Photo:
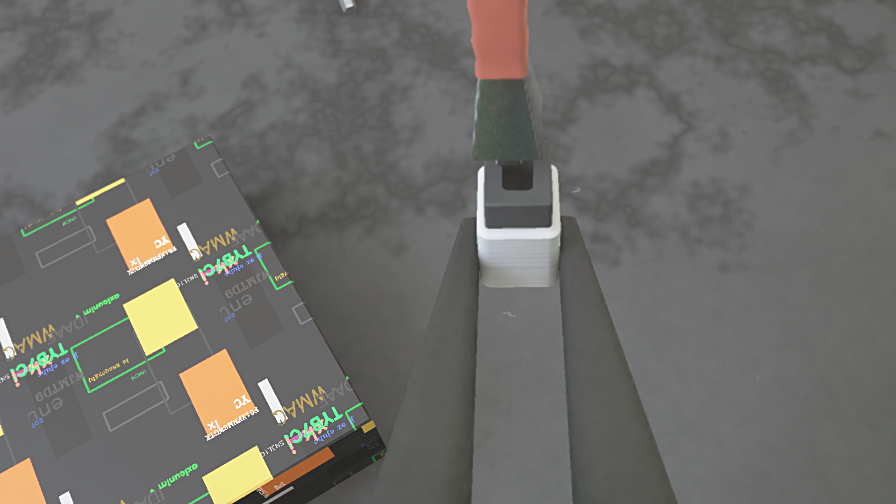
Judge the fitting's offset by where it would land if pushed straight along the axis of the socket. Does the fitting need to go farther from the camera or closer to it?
Closer to the camera, by 3.1 mm.

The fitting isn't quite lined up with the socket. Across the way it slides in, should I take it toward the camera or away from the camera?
toward

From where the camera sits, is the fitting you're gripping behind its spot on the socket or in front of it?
Behind

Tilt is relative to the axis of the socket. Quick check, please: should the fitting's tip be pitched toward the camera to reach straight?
Yes

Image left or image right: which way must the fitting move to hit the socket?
Image right

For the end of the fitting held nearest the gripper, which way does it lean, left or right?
left

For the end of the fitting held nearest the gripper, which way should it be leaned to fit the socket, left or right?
right

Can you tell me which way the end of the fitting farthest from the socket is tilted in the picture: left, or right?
Left
